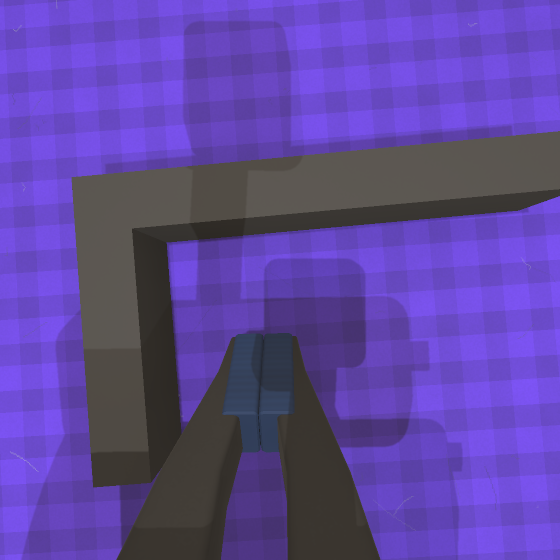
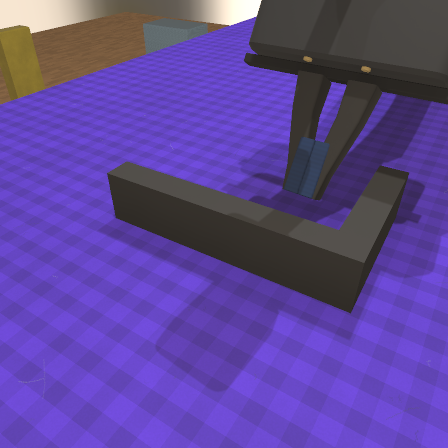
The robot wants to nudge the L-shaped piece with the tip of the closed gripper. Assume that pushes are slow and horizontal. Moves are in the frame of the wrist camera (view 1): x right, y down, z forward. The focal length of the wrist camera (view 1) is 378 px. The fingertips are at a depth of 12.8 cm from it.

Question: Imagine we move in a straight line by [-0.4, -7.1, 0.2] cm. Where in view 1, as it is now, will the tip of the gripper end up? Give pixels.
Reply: [254, 144]

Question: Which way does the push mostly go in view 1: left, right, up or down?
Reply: up

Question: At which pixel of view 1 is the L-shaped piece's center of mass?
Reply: [259, 246]

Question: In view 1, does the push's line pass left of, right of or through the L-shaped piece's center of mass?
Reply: Through it

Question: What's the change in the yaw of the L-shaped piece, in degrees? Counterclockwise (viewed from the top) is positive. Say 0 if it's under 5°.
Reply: 0

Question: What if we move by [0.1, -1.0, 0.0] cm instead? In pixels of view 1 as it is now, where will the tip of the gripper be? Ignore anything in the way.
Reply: [266, 321]

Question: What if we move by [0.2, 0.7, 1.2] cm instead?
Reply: [270, 364]

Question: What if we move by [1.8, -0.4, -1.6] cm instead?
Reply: [324, 349]

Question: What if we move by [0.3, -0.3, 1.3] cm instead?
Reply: [275, 338]
